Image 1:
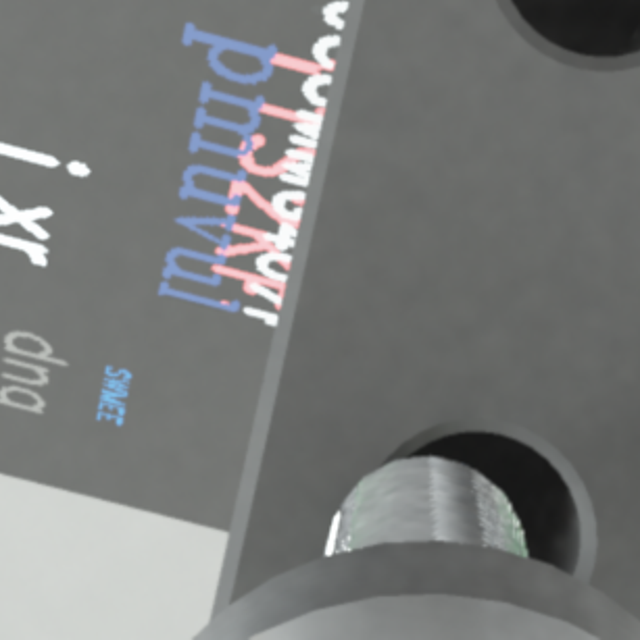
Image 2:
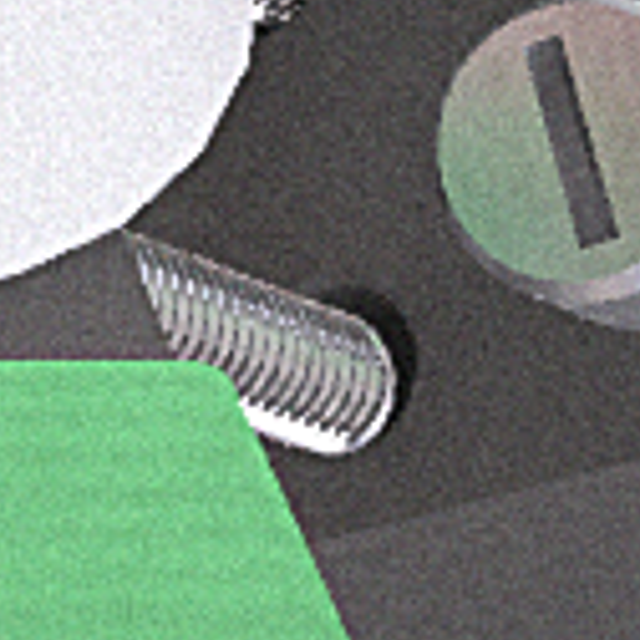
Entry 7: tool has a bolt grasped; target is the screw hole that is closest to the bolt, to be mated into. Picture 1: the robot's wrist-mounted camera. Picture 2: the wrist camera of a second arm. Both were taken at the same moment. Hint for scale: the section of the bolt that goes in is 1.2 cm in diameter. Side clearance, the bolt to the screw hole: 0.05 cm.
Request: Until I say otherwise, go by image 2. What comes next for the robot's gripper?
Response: Shift the bolt 0.002 m up in the image and 0.002 m away from the camera. Then push it straight in.
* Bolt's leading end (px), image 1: (425, 551)
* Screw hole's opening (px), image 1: (476, 539)
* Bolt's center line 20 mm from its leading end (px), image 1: (425, 627)
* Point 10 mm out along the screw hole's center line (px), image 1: (480, 572)
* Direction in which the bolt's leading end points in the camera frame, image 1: [0.00, 0.04, 1.00]
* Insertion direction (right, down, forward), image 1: [0.00, 0.04, 1.00]
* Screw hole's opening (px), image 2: (338, 359)
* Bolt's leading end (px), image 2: (333, 384)
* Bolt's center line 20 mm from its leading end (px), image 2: (185, 330)
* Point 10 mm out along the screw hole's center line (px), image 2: (266, 333)
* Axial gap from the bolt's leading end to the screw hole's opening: 0.003 m
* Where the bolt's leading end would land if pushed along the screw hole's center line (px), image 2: (355, 392)
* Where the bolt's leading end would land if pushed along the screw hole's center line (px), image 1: (425, 541)
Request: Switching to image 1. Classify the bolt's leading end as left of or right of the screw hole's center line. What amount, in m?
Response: Left, 0.003 m
